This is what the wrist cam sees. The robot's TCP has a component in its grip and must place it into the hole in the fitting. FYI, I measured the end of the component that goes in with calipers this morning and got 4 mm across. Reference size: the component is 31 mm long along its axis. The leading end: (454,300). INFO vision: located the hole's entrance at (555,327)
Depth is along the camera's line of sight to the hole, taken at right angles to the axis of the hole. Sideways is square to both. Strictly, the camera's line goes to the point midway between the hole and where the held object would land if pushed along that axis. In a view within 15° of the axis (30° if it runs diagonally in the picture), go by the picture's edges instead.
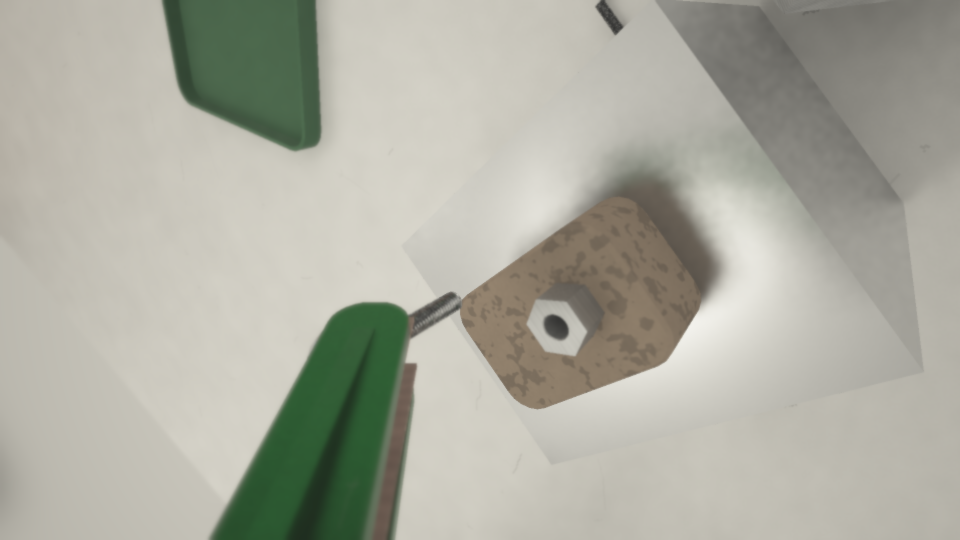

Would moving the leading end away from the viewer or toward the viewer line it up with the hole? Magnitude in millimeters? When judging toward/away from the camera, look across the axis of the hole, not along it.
12.9 mm toward
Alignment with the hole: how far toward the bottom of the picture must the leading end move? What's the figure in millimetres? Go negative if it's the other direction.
14.8
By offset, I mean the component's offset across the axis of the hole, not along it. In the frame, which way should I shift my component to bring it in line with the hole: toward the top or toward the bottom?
bottom
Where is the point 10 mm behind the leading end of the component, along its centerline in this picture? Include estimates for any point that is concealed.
(417,322)
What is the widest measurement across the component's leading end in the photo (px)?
21
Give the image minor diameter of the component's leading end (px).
14
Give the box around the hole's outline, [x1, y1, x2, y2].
[543, 315, 568, 340]
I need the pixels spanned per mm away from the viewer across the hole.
4.5
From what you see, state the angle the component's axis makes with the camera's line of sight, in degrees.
48
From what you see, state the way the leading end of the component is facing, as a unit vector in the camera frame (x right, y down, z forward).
[0.61, -0.33, 0.72]
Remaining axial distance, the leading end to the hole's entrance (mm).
2.6 mm
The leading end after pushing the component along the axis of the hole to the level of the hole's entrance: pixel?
(463,294)
